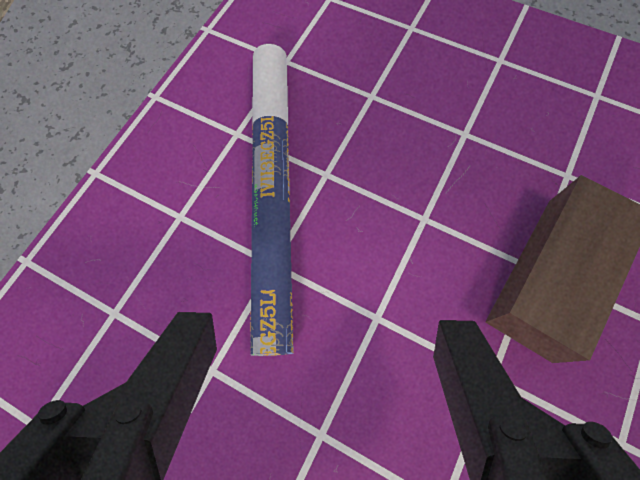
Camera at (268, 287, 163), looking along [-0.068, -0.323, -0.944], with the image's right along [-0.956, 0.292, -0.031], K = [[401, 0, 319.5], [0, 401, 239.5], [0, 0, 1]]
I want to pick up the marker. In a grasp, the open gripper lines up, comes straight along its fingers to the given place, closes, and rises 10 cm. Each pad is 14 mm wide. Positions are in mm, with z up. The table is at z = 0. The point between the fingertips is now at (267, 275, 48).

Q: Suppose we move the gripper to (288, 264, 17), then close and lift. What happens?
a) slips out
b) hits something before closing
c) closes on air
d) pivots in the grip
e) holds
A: a
